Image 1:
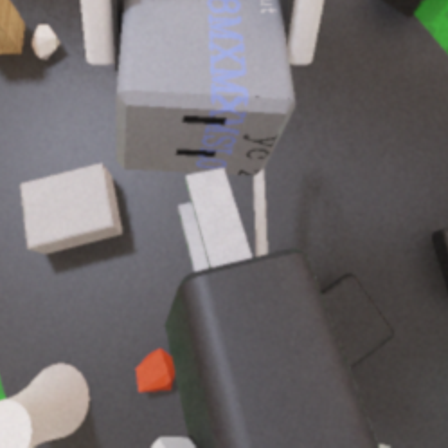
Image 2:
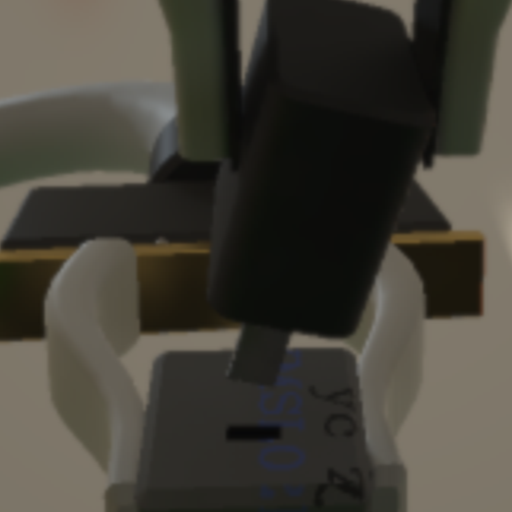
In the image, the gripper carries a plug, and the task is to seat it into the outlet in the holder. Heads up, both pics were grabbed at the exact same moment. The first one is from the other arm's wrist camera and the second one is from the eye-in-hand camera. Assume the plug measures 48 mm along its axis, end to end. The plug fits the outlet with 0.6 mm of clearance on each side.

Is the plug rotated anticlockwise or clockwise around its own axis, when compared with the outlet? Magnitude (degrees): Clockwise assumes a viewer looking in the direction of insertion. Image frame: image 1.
0 deg
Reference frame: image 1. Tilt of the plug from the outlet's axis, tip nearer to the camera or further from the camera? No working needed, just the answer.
Nearer
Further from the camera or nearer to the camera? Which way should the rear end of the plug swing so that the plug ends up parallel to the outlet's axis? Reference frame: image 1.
Nearer
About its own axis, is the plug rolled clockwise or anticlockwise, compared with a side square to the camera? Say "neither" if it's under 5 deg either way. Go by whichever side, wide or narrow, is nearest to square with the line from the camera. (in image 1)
Clockwise
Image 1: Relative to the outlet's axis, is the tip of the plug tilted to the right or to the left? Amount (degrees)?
14 deg left
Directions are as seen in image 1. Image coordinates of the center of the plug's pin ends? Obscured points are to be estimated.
(199, 187)
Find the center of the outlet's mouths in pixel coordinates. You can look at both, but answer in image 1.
(199, 137)
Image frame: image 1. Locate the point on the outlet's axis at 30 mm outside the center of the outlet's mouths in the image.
(204, 323)
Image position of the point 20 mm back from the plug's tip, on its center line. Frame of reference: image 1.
(235, 314)
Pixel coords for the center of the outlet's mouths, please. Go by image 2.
(254, 398)
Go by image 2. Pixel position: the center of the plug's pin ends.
(250, 347)
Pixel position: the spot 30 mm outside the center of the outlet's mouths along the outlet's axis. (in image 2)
(250, 224)
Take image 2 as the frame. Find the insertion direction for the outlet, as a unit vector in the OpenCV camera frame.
[-0.01, 0.89, 0.46]
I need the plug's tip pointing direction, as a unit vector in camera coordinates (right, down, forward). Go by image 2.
[-0.26, 0.86, 0.43]
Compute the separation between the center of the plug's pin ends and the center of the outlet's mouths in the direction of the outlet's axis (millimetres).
9.4
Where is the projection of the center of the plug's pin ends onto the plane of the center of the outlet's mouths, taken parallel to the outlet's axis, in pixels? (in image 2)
(252, 398)
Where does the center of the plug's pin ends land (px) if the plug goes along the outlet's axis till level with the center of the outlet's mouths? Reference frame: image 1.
(197, 137)
